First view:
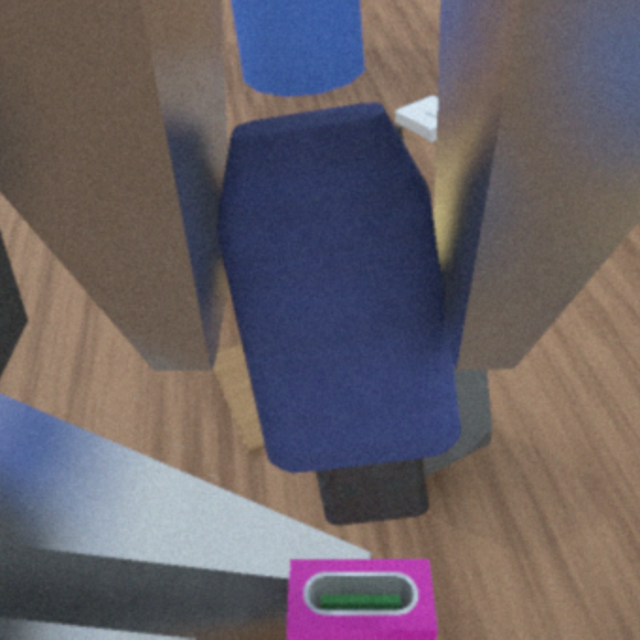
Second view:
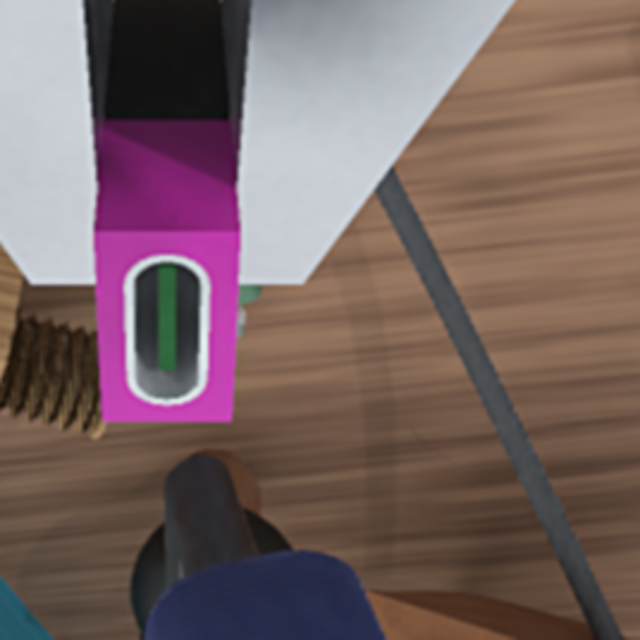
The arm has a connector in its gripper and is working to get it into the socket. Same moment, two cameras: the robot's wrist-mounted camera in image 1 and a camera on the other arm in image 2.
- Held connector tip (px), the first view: (377, 512)
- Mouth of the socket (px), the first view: (360, 593)
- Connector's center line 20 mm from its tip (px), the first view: (336, 284)
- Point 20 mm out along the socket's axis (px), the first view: (363, 424)
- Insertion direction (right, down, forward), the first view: [0.01, 0.86, 0.52]
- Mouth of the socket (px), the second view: (167, 333)
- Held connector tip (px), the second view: (196, 534)
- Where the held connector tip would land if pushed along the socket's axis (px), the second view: (191, 352)
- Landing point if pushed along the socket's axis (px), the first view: (374, 580)
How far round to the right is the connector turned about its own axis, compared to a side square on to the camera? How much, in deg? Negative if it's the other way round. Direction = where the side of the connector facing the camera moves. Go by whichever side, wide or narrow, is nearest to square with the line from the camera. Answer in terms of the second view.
11
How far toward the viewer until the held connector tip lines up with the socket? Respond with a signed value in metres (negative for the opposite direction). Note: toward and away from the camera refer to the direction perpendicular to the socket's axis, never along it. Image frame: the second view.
0.001
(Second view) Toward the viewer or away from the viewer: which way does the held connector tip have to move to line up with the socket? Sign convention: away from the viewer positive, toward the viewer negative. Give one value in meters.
-0.001
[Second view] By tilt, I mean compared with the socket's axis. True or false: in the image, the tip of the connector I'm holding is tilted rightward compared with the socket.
False
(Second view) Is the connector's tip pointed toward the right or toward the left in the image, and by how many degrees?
Toward the left, 12°
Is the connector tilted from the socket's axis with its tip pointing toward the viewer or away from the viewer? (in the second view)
Away
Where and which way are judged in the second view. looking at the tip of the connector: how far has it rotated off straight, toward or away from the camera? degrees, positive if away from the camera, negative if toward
+9°
